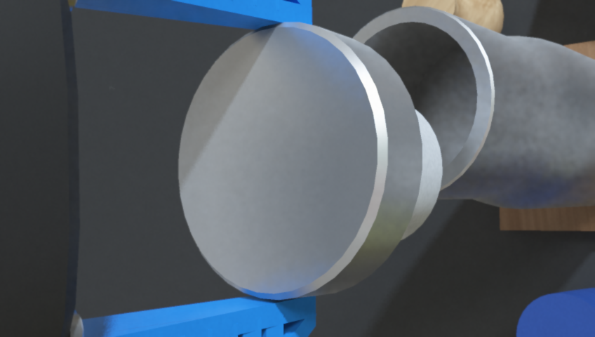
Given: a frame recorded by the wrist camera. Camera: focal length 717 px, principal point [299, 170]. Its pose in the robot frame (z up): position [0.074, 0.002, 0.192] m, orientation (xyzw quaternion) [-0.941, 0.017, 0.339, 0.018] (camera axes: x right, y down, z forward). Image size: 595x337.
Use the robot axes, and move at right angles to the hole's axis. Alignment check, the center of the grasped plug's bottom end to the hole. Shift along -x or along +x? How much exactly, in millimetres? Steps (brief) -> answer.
Move down in the image ≈ -13.6 mm, along [-0.17, -0.99, 0.00]
Move farther from the camera ≈ 1.1 mm, along [-0.99, 0.17, 0.00]
x: -13.6 × -0.17 + 1.1 × -0.99 = 1.2 mm
Final answer: +x, 1.2 mm
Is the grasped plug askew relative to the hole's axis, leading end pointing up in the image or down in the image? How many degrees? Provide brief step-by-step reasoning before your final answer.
Leading end at [376, 171]
30 mm back along its center line: [269, 159]
If it were straight, that would be at [269, 167]
The difference has a component of 7.8 px up in the image
At about 6.43 px/mm, that's 7.8 / 6.43 = 1.2 mm
Its tail end leans asin(1.2 / 30) = 2° that way, so its leading end points down in the image
Final answer: Down, 2 deg
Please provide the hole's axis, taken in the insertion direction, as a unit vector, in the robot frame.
[0.00, 0.00, -1.00]
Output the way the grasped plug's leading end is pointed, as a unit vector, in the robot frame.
[0.00, -0.04, -1.00]
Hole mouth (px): [402, 102]
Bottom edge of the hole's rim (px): [393, 182]
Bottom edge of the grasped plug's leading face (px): [366, 244]
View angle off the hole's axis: 32 deg
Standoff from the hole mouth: 8.0 mm
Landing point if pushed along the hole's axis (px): [399, 172]
